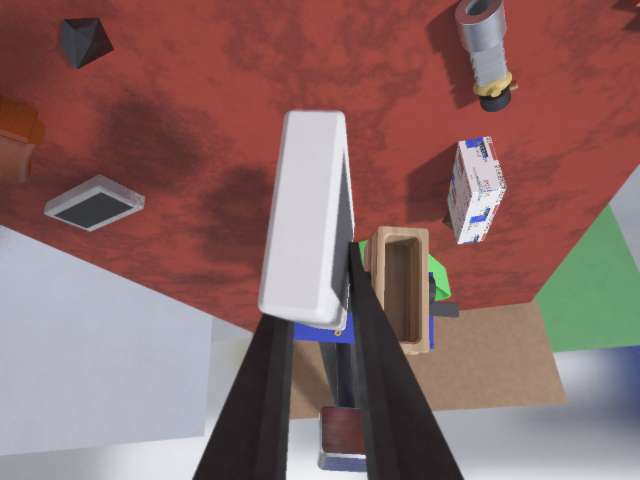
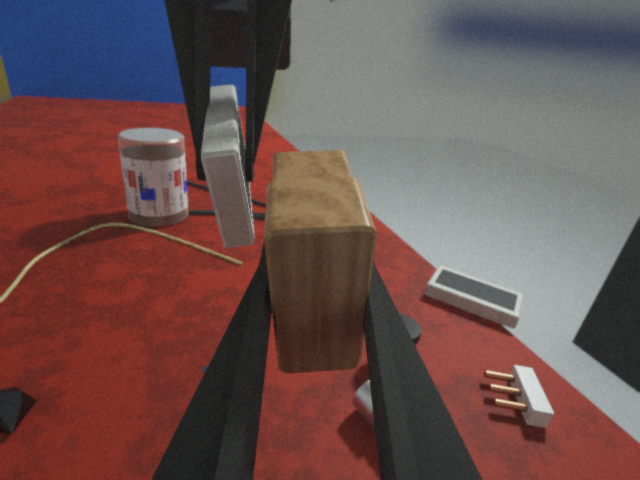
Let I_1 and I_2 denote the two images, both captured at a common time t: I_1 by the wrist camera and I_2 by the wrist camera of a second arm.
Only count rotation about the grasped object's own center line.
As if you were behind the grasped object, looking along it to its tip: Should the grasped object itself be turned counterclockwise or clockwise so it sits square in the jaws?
Counterclockwise

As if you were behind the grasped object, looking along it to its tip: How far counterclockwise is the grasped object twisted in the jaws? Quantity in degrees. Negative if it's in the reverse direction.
-7

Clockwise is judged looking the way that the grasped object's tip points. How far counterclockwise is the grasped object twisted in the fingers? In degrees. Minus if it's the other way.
-7

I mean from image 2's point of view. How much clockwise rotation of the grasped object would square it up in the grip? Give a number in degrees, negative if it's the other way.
7

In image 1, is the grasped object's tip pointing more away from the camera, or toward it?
Away

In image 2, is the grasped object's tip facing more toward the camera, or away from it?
Toward
